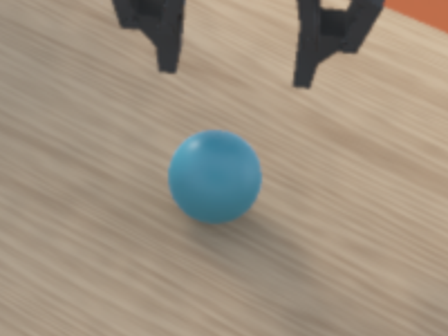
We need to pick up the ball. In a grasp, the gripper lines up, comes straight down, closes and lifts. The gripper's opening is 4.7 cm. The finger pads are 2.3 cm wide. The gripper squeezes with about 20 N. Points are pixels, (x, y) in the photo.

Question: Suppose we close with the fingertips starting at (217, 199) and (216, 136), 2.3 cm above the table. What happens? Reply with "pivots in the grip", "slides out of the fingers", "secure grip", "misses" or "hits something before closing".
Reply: secure grip
